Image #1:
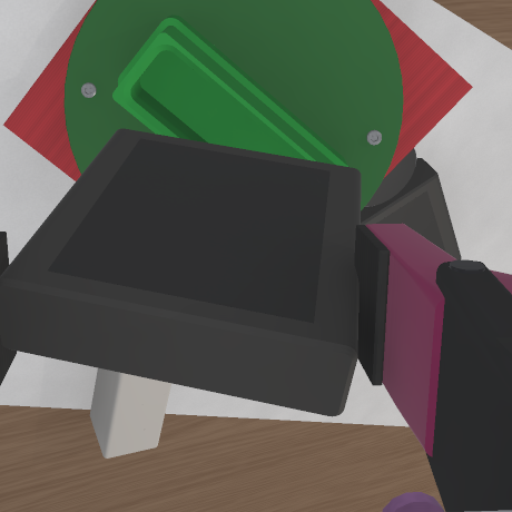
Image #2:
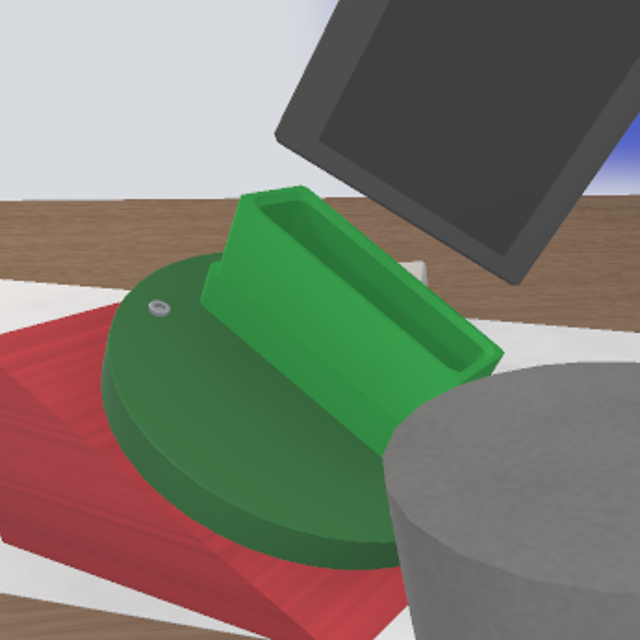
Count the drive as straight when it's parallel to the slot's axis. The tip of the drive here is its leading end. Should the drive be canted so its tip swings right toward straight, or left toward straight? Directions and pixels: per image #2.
Right
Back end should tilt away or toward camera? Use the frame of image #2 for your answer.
toward
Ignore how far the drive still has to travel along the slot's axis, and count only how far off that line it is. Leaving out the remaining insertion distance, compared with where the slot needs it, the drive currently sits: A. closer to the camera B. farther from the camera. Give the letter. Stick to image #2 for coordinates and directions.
B
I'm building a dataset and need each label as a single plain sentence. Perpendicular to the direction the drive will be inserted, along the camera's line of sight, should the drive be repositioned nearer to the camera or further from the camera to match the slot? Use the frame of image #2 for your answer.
It should be repositioned nearer to the camera.
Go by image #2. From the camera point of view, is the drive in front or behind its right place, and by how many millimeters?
Behind, 2.6 mm
